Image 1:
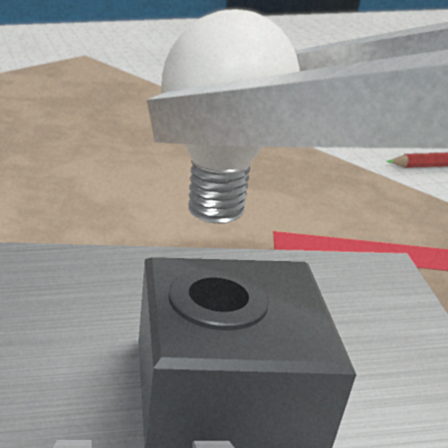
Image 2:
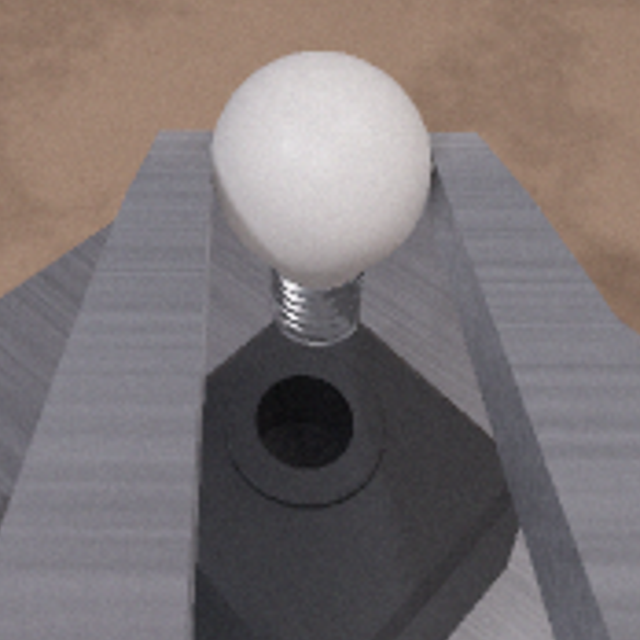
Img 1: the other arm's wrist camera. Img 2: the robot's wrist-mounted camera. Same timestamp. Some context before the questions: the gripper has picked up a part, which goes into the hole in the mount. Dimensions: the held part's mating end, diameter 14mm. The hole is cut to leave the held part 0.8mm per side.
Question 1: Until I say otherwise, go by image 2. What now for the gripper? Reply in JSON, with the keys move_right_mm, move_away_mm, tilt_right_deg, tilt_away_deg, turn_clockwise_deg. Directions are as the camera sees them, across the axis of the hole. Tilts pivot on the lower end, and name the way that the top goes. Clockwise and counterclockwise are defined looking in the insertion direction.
{"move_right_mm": -0.4, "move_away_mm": -5.0, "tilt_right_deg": 2, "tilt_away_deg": -1, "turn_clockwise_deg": 0}
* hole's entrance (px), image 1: (218, 294)
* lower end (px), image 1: (215, 210)
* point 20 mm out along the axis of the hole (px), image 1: (229, 226)
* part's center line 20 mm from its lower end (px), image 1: (223, 133)
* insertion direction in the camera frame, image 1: [-0.02, 0.81, 0.58]
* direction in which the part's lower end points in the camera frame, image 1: [0.02, 0.81, 0.58]
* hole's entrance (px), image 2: (304, 420)
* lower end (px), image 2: (315, 309)
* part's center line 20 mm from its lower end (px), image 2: (318, 219)
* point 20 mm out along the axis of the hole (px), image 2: (310, 346)
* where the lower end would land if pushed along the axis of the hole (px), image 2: (309, 391)
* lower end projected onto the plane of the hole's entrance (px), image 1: (205, 284)

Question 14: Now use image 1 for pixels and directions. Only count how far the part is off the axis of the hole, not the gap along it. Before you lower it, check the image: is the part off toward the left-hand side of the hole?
Yes

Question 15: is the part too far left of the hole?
yes

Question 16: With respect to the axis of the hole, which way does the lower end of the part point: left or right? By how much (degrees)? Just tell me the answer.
right, 2 degrees

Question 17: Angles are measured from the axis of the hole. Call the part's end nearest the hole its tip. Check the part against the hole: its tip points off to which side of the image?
Right

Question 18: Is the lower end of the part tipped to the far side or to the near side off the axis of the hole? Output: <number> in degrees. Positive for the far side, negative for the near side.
+1
